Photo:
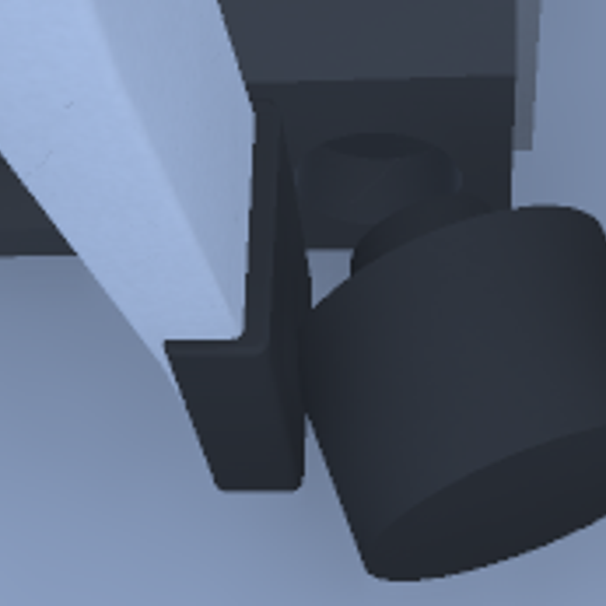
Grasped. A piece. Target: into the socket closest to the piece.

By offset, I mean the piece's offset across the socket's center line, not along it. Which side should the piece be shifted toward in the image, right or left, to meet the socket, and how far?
Left, 4.5 mm
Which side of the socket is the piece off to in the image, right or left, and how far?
Right, 4.5 mm
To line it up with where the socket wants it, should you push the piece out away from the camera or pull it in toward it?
Pull in
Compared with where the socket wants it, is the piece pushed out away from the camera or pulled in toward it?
Pushed out
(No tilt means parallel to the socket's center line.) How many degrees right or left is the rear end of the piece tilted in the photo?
22° right.
